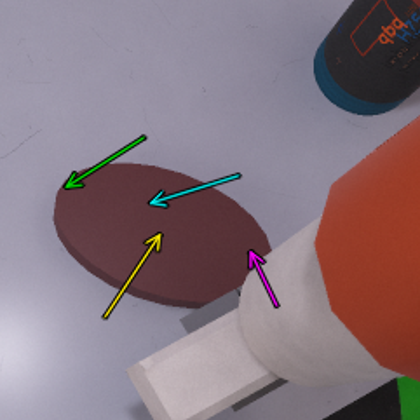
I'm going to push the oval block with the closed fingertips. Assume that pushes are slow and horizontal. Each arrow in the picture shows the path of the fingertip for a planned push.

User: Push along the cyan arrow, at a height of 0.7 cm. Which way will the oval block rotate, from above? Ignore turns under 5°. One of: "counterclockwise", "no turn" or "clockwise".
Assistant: counterclockwise
